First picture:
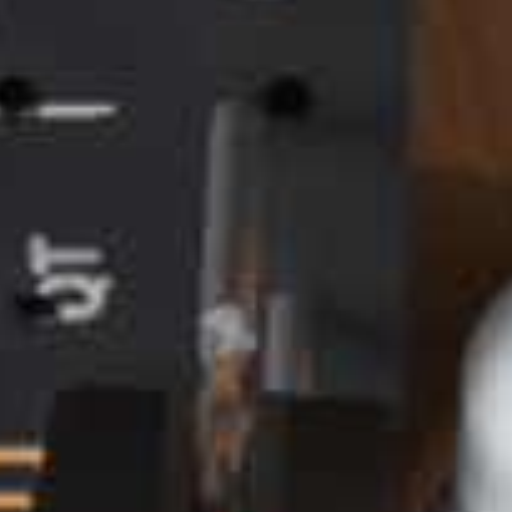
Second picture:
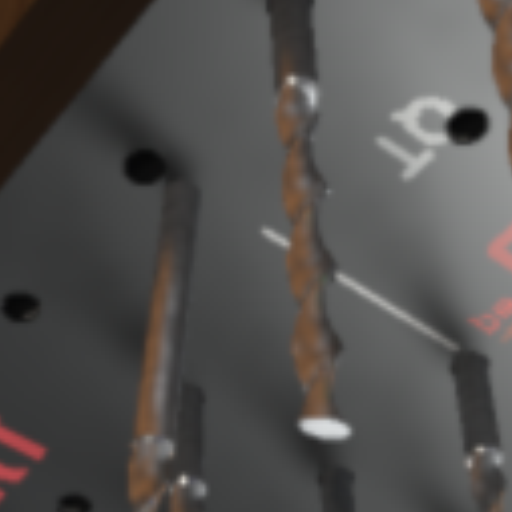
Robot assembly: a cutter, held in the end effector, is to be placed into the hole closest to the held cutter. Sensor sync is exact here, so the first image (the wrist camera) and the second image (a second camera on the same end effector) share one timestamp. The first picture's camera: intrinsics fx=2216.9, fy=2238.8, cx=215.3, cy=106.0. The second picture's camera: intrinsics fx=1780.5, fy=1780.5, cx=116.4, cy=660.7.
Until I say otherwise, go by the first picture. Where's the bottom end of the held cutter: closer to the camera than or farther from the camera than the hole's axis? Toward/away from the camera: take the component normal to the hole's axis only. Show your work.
The first picture: leading end at [236, 118], hole at [288, 98]
The second picture: leading end at [183, 191], hole at [144, 167]
Let g be the gap along the axis, d the offset away from the first picture's camera, and s the offset to the right in the first picture
s ≈ -3.3 mm
In the first picture it looks 1.3 mm out along the axis: 0.56 g + 0.83 d + 0.02 s = 1.3
In the second picture it looks 1.8 mm out along the axis: 0.6 g - 0.63 d - 0.49 s = 1.8
Solving: g = 1.2 mm, d = 0.8 mm
Answer: farther
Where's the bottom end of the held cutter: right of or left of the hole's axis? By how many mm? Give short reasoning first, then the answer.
Leading end at [236, 118], hole at [288, 98]
Gap along the axis ≈ 1.2 mm
Pushed straight in, it lands at [237, 107]
Its miss has a component of 50.8 px left
Scale that way ≈ 15.27 px/mm
Offset = 50.8 / 15.27 = 3.3 mm
Answer: left, 3.3 mm
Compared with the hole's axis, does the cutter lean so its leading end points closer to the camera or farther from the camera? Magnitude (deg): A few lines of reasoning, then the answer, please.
If it were straight, the cutter would be seen about 35° from end-on
It's seen about 27° from end-on
Its rear end leans 35 - 27 = 8° closer to the camera, so its leading end points farther from the camera
Answer: farther, 8 deg
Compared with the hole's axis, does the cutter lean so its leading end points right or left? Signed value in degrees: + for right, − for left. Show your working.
Leading end at [236, 118]
30 mm back along its center line: [226, 373]
If it were straight, that would be at [223, 438]
The difference has a component of 2.0 px right
At about 18.67 px/mm, that's 2.0 / 18.67 = 0.1 mm
Its rear end leans asin(0.1 / 30) = 0° that way
Answer: 0
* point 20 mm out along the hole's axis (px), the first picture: [286, 294]
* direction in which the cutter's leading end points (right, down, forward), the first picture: [0.03, -0.44, 0.90]
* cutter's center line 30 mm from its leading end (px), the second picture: [147, 494]
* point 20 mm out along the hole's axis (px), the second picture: [143, 338]
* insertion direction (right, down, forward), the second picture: [0.01, -0.79, 0.61]
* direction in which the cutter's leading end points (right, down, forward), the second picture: [0.10, -0.85, 0.52]
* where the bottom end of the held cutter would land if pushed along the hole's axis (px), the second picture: [183, 182]
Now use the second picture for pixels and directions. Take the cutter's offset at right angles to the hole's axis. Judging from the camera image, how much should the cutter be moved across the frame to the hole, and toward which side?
3.1 mm toward the left
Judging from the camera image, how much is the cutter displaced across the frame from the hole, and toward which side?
3.1 mm toward the right
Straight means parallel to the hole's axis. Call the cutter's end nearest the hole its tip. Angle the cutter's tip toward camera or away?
away
